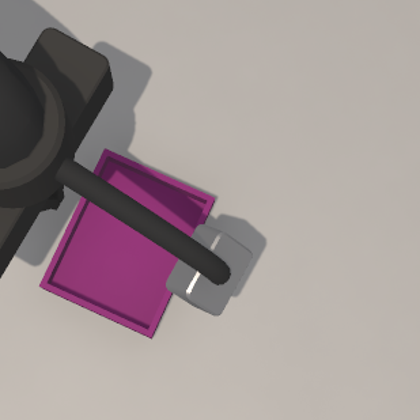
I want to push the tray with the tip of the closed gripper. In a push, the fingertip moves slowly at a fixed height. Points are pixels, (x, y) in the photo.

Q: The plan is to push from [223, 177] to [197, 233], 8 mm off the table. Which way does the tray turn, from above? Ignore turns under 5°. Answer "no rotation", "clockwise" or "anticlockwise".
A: clockwise
